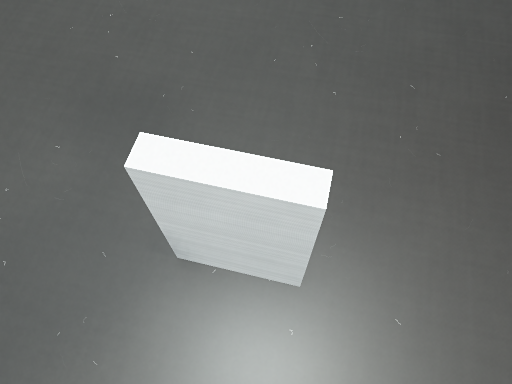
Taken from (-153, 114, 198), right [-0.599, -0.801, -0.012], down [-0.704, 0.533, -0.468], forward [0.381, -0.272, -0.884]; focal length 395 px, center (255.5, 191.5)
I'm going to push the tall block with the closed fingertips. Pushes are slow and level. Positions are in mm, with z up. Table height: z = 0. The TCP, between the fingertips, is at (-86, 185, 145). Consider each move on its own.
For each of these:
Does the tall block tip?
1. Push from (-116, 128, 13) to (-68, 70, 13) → No.
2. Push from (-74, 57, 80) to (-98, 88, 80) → Yes.
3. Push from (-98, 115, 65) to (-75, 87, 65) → Yes.
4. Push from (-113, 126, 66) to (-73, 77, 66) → Yes.
